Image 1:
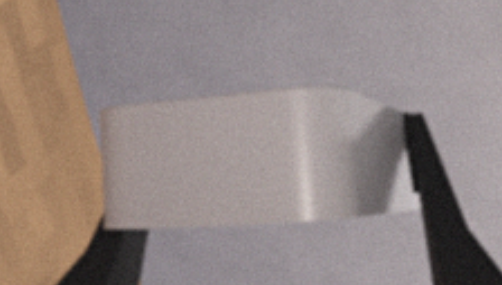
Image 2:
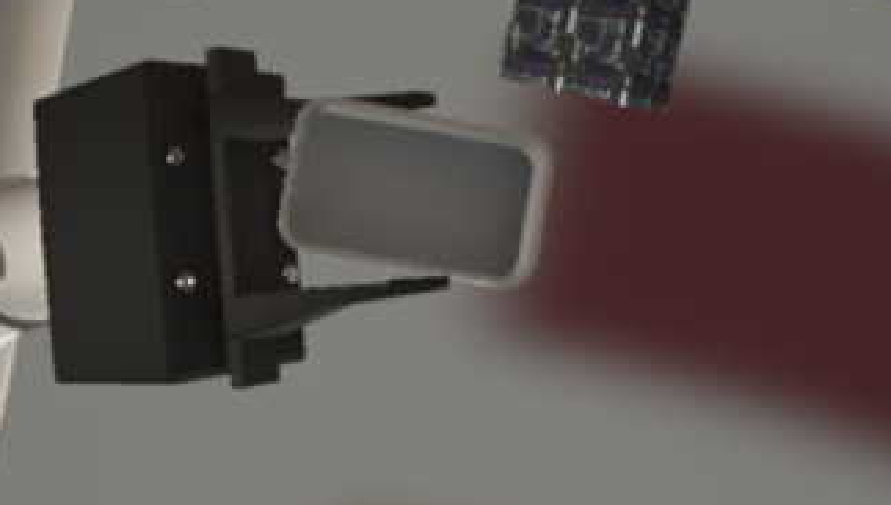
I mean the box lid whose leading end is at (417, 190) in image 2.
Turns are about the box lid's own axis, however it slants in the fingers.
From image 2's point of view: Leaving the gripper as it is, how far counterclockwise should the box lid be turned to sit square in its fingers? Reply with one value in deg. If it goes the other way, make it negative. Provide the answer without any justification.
+14
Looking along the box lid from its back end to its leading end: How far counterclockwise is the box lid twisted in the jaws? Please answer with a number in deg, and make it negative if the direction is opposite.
+14
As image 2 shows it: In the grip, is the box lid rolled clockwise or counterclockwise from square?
Clockwise
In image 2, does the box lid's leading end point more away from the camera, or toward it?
Toward
